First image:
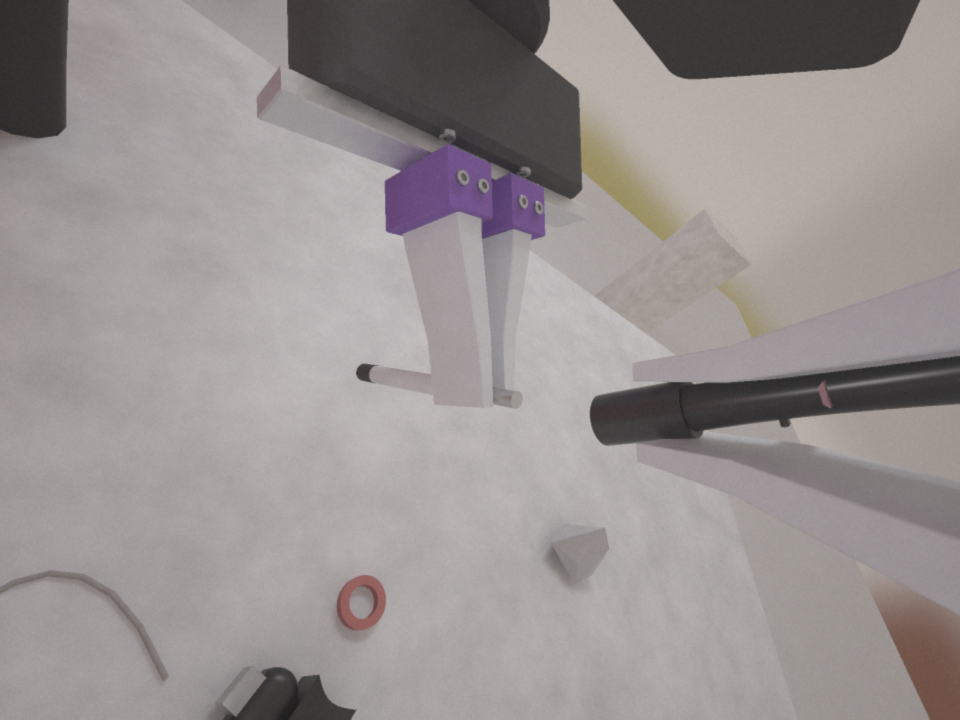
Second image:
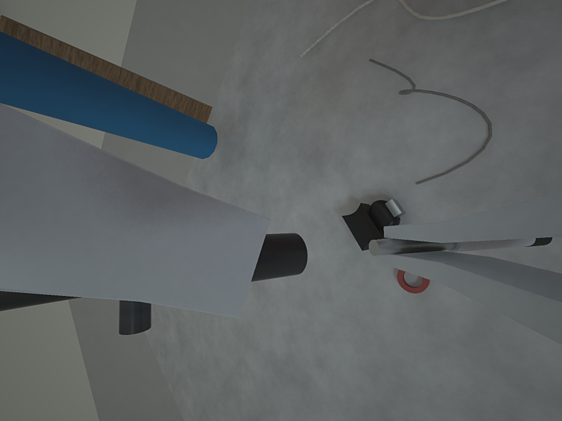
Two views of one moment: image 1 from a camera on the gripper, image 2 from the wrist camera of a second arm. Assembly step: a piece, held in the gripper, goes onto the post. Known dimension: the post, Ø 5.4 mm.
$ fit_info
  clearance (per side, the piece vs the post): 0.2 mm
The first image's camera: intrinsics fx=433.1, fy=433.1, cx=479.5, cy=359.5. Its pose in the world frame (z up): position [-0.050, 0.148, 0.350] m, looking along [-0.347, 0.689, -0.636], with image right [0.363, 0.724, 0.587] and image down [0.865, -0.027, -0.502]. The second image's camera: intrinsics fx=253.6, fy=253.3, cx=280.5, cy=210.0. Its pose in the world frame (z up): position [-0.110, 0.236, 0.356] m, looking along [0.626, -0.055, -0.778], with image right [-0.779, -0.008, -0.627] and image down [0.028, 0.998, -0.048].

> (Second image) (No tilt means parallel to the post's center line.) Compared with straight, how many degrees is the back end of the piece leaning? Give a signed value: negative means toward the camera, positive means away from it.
-17.0°

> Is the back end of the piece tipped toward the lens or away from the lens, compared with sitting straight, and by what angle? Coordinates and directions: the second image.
Toward the lens, 17.0°

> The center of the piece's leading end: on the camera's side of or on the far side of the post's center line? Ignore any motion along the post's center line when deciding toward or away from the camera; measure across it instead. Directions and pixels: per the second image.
Far side

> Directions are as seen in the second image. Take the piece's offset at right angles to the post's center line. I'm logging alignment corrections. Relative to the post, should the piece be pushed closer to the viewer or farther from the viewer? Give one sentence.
It should be pushed closer to the viewer.
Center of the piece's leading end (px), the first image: [603, 420]
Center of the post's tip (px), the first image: [517, 400]
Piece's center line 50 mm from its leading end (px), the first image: [861, 385]
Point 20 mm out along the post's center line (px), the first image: [576, 410]
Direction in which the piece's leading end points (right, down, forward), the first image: [-0.68, 0.22, 0.70]
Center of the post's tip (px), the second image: [373, 247]
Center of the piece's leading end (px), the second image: [295, 253]
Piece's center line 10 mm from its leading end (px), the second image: [267, 256]
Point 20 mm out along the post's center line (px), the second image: [319, 251]
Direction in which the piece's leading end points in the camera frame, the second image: [0.83, 0.02, 0.55]
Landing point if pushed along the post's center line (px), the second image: [371, 248]
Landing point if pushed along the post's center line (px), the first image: [517, 403]
